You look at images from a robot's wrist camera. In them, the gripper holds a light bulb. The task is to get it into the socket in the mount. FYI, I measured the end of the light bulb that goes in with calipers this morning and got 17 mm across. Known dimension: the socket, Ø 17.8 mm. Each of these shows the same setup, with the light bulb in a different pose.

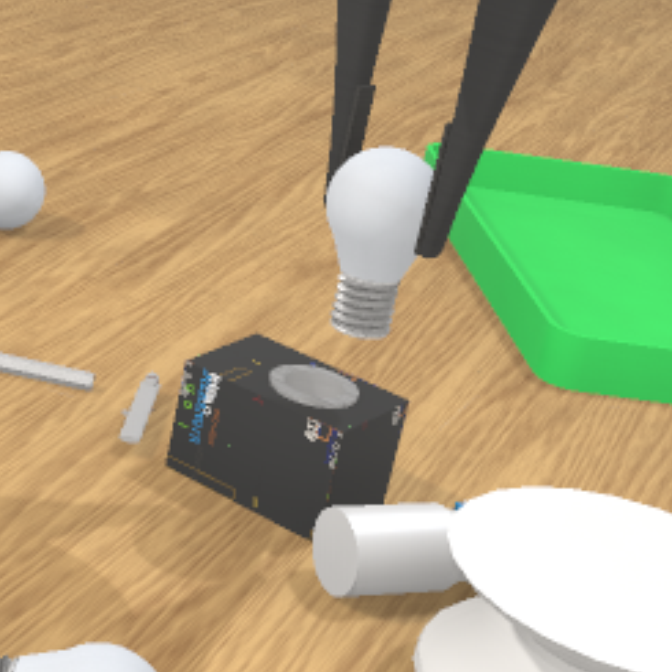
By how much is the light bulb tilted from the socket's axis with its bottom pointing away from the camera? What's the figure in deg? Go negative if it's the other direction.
-1
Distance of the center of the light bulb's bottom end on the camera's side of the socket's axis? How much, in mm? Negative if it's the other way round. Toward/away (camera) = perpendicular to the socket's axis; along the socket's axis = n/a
+10

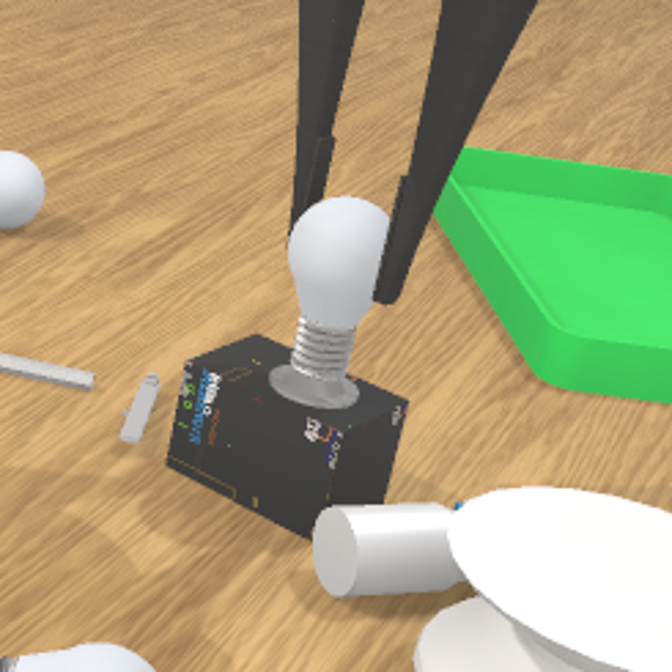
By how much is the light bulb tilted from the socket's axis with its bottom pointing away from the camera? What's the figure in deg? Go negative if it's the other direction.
0
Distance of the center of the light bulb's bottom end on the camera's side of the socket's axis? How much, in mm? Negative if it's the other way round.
0

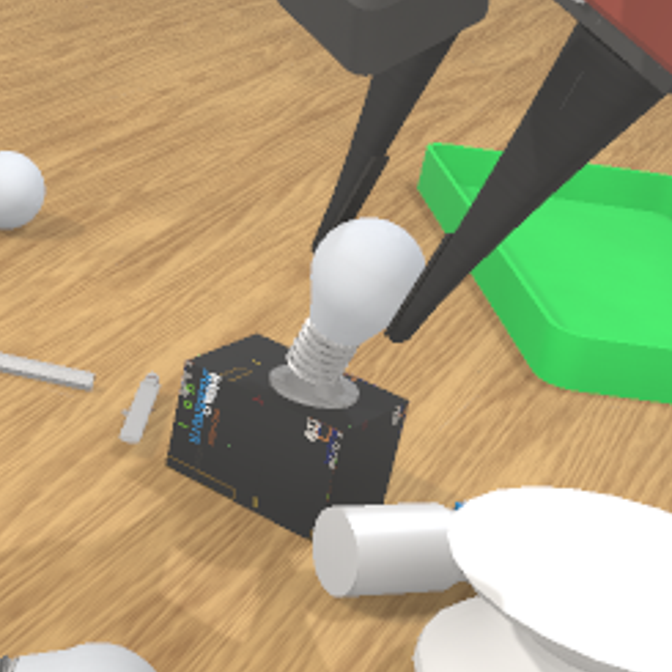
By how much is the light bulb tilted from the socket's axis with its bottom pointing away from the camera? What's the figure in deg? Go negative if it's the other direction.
+13

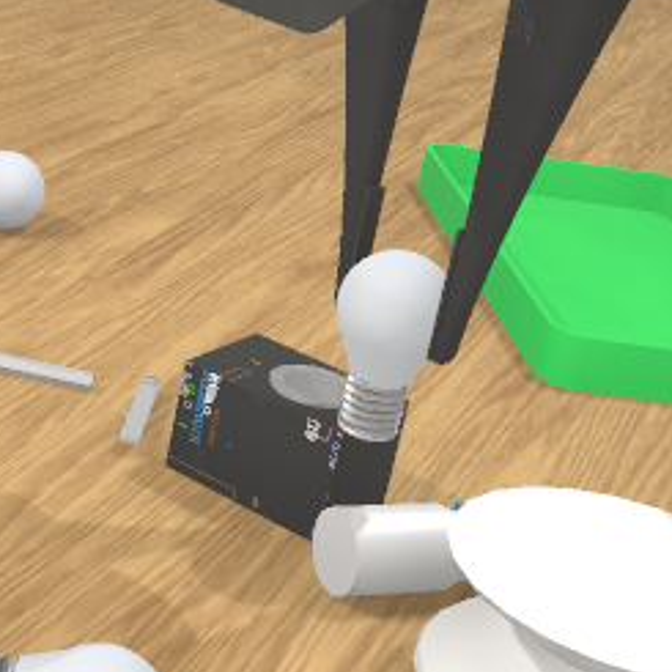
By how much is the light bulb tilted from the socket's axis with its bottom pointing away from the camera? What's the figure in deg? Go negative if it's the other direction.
0
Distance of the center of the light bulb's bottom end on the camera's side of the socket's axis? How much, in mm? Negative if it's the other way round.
+23
